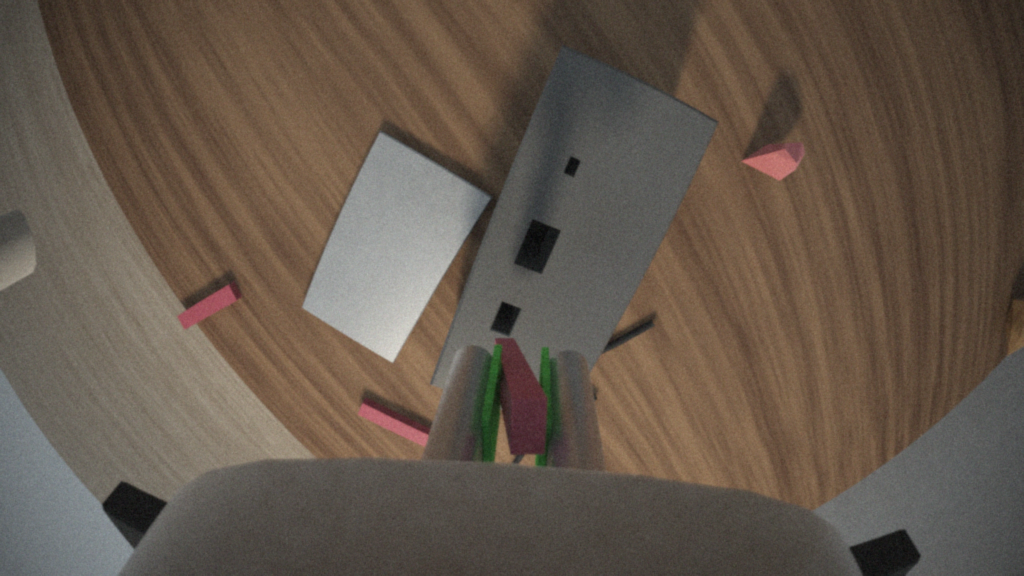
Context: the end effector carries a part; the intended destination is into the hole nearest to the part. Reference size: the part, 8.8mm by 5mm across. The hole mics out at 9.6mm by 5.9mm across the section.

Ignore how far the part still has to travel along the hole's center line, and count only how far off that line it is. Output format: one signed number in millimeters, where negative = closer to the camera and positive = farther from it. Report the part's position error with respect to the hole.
3
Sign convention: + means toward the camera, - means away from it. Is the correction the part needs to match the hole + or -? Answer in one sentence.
The correction is +.
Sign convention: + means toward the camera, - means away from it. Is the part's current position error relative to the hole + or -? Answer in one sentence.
The error is -.
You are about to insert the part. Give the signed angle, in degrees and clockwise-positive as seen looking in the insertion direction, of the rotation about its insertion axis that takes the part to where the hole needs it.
+20°
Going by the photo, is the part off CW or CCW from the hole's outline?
It's off 20° CCW.
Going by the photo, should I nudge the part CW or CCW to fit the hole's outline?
Nudge it 20° CW.
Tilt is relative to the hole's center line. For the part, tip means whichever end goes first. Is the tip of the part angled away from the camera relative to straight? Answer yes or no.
yes
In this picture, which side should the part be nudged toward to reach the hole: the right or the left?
It should be nudged toward the left.
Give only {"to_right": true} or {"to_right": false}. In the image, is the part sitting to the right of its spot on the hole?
{"to_right": true}
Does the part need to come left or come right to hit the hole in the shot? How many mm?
Left, 1 mm
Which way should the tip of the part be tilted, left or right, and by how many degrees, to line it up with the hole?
Right, 5 degrees
